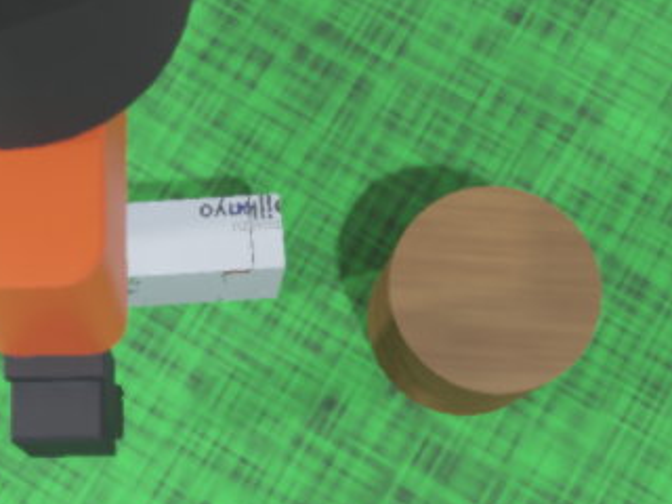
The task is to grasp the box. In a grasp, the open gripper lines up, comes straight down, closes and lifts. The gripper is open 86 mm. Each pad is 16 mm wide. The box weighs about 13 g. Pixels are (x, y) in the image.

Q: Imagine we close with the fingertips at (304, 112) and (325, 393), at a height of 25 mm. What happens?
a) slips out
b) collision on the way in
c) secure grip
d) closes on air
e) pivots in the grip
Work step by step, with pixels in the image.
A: Way in: clear.
Between the pads: nothing. They close 3 mm to the side of it.
Answer: d
